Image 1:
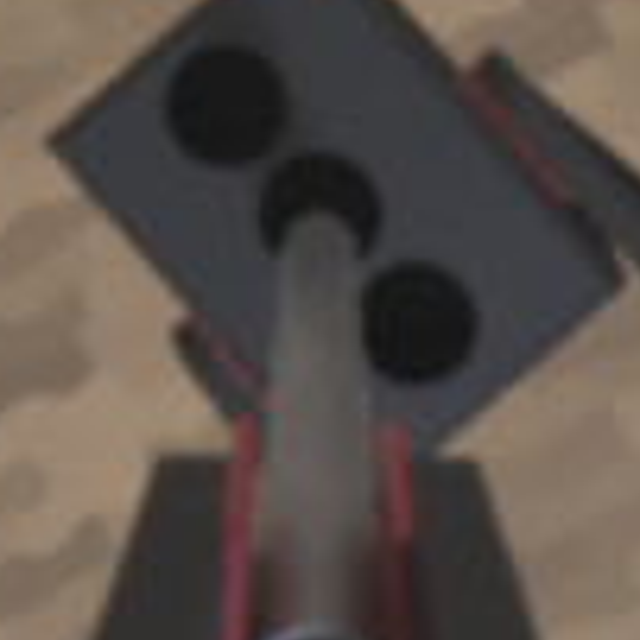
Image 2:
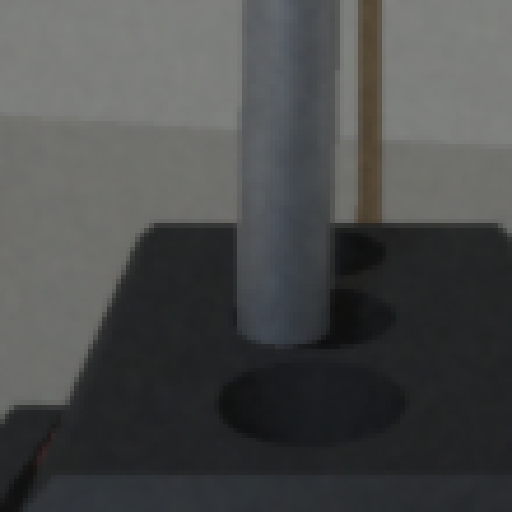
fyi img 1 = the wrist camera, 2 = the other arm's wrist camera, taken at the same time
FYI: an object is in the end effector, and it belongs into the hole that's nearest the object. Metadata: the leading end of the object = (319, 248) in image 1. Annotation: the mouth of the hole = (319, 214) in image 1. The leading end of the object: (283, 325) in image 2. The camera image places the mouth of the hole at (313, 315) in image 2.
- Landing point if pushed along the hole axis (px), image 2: (283, 328)

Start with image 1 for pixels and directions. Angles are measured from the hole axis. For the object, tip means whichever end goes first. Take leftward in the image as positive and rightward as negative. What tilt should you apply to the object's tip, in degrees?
-2°

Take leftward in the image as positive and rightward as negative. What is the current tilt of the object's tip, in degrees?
2°

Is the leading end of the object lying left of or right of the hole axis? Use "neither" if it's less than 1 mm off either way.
neither

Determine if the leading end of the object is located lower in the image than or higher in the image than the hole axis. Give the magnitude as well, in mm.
4 mm lower

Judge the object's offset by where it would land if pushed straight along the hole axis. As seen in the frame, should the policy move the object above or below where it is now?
Above
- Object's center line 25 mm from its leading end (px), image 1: (318, 299)
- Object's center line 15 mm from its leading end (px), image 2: (287, 174)
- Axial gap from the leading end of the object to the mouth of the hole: 0 mm

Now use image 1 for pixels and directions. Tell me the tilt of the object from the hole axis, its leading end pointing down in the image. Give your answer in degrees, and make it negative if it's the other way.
0
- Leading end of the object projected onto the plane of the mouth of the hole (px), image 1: (319, 247)
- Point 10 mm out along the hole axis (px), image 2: (313, 217)
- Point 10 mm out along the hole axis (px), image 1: (316, 231)
